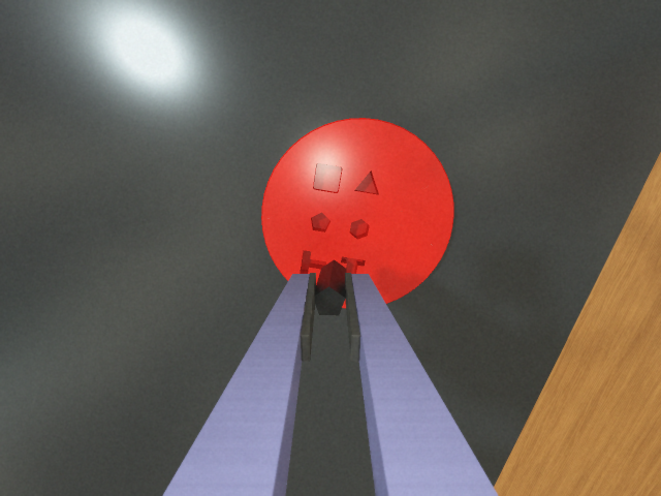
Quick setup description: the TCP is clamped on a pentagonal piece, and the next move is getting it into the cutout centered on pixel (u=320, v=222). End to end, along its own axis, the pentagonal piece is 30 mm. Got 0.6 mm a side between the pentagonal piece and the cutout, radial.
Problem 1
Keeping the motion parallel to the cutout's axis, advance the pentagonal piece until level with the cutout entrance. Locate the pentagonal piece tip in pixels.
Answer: (331,239)
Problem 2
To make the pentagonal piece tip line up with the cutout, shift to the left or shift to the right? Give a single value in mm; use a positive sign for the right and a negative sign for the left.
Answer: -6.9
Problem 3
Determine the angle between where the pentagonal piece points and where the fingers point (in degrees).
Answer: 6 degrees
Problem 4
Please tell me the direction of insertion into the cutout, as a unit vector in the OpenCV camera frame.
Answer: [-0.01, -0.27, 0.96]
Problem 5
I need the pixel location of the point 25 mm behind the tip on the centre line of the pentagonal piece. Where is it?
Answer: (330,296)
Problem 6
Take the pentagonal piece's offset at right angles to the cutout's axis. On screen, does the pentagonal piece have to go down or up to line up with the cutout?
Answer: Up
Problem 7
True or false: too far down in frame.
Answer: True
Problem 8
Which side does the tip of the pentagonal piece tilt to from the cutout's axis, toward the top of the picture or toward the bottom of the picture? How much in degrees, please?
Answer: Down, 1 degree
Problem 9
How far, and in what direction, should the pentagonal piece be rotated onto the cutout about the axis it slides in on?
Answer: 10 degrees clockwise
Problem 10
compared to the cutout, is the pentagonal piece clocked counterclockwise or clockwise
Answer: counterclockwise
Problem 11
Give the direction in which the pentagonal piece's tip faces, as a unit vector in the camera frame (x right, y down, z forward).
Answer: [0.07, -0.26, 0.96]
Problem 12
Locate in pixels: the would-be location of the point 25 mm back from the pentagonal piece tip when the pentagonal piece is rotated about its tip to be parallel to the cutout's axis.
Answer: (335,297)
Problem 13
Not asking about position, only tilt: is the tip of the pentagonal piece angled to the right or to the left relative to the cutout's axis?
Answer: Right
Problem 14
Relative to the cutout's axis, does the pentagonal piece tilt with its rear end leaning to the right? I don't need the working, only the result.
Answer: No
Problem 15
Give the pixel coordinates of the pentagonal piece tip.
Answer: (333,272)
